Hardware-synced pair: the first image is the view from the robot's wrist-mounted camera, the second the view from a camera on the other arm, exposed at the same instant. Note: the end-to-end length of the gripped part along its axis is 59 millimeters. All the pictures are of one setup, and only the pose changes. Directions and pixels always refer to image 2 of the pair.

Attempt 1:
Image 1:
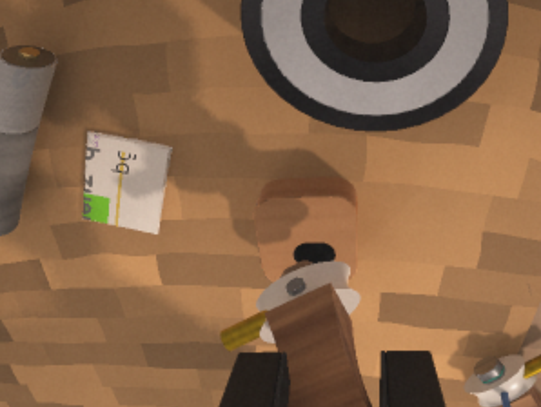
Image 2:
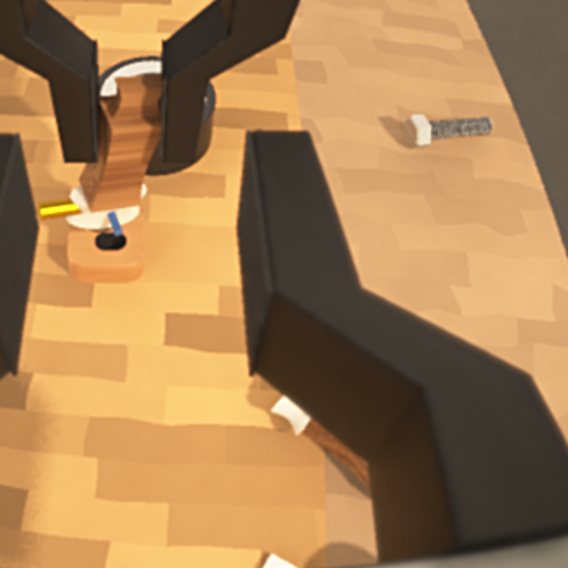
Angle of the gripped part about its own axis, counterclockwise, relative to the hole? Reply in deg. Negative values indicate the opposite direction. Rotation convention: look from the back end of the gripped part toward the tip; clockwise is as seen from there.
20

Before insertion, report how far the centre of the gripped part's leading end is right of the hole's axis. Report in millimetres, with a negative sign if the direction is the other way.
-3

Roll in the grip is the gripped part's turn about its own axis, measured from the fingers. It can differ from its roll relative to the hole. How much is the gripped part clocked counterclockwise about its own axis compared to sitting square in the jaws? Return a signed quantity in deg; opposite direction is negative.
20

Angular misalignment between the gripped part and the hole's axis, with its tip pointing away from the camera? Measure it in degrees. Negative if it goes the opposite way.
2

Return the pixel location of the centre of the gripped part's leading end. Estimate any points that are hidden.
[100, 223]

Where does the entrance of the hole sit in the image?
[110, 241]

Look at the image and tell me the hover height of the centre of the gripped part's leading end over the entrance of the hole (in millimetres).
8

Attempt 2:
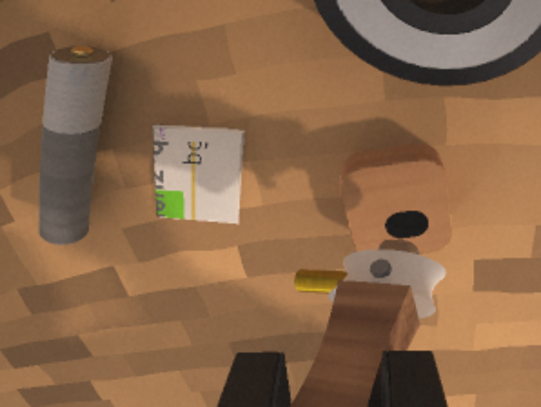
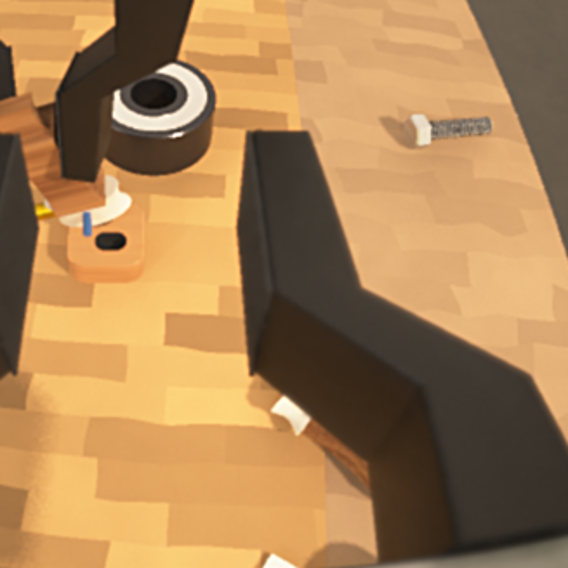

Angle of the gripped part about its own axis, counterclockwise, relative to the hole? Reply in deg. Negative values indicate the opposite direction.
2

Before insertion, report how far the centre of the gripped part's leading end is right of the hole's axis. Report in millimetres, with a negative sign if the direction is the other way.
-2

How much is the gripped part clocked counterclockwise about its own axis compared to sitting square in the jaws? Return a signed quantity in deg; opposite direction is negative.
14

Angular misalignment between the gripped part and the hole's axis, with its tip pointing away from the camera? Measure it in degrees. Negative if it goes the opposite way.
8

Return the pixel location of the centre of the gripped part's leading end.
[101, 217]

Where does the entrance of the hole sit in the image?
[110, 241]

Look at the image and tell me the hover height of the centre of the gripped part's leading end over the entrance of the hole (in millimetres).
11
